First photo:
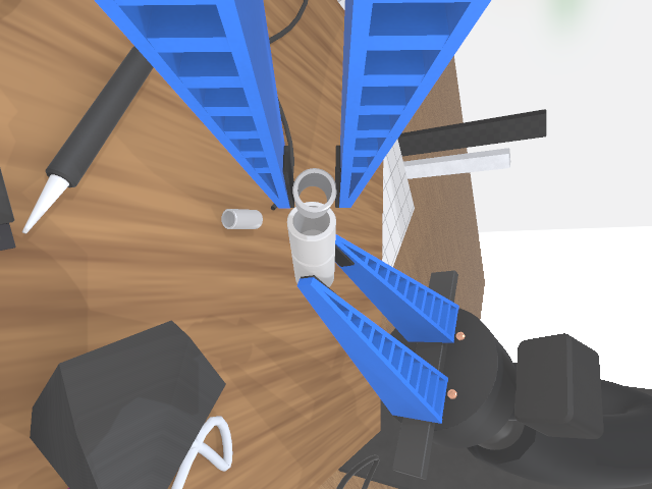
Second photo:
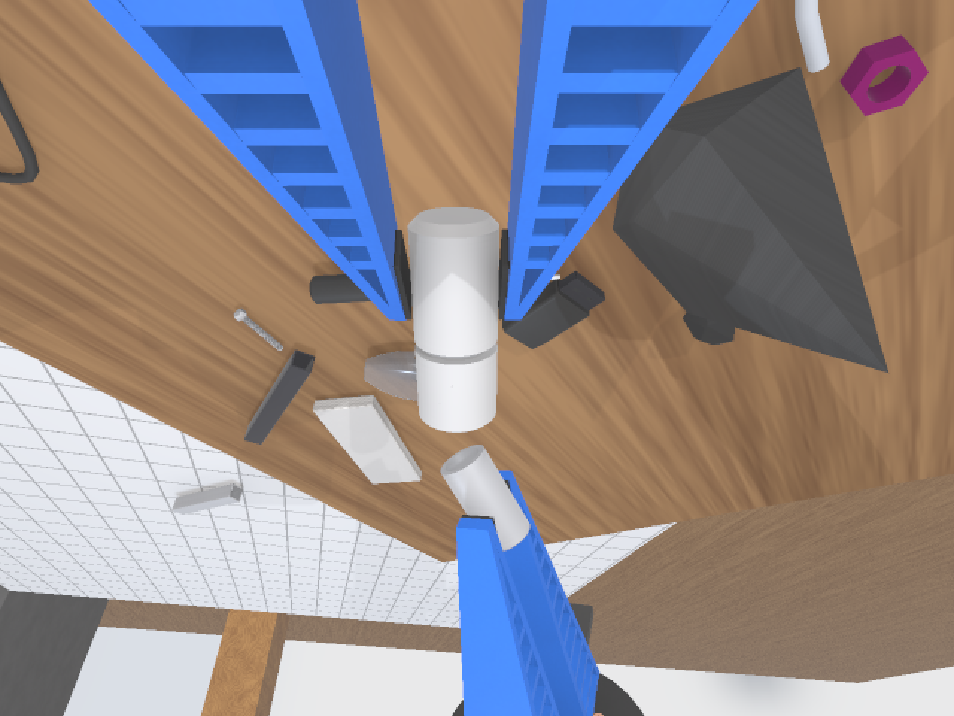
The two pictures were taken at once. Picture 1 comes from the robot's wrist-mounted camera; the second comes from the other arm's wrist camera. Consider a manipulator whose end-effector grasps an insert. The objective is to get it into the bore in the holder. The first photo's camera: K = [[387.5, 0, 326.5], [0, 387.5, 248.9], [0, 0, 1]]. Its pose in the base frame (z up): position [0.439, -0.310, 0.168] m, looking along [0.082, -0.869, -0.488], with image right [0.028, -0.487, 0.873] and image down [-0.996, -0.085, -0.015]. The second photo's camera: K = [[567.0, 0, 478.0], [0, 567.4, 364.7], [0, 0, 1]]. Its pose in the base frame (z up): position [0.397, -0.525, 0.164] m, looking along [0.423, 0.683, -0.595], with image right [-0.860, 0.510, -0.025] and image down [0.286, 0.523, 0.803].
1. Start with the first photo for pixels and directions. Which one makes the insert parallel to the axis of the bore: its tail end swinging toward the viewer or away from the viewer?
away

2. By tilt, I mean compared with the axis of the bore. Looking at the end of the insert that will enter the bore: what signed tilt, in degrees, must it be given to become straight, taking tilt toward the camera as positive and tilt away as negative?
32.2°

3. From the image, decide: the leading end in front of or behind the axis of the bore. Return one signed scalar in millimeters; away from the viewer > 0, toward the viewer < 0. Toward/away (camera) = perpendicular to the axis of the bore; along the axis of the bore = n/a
-1.3

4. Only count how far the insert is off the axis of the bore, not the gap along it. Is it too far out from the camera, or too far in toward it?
Too far in toward the camera, 1.3 mm.

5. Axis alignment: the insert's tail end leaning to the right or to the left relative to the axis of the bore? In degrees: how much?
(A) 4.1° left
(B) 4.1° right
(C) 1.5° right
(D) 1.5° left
C

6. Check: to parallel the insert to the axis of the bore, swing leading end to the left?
no

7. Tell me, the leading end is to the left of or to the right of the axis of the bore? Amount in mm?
right, 0.9 mm
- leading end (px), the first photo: [312, 200]
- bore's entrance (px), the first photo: [311, 220]
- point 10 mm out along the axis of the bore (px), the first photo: [310, 203]
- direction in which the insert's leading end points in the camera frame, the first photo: [-0.06, -0.01, 1.00]
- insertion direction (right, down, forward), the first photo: [0.00, 0.52, 0.85]
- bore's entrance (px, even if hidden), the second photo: [457, 410]
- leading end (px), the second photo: [462, 459]
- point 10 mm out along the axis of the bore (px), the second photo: [458, 445]
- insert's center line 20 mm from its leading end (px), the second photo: [501, 523]
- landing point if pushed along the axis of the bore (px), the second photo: [461, 413]
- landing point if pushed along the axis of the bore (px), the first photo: [314, 223]
